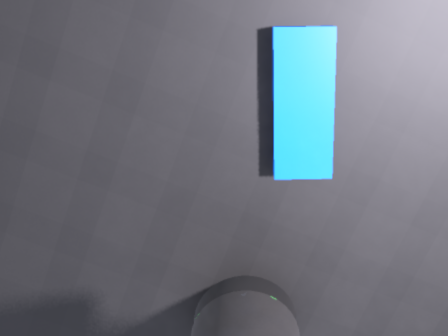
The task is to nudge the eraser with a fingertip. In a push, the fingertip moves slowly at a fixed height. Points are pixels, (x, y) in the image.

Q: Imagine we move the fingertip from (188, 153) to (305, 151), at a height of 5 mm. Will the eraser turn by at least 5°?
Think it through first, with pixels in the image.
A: In the image, it goes mostly right.
The center of mass is at (302, 103).
The push's line passes below the center of mass.
Pushing right, below the center of mass, turns it counterclockwise.
Answer: Yes
